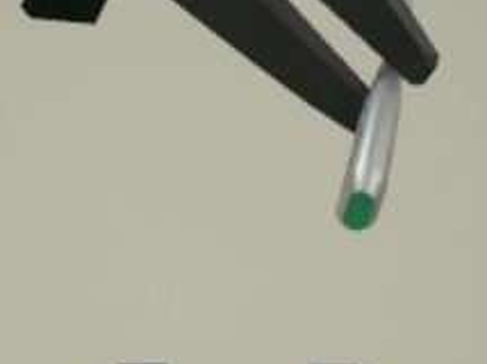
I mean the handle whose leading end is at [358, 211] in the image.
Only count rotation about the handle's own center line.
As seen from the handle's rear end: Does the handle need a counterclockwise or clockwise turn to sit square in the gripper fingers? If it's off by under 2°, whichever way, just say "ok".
counterclockwise
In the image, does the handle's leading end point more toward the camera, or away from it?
toward
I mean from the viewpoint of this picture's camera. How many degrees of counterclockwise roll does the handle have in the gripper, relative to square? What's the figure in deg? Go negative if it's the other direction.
+18
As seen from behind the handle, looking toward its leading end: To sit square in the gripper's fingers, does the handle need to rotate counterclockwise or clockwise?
counterclockwise
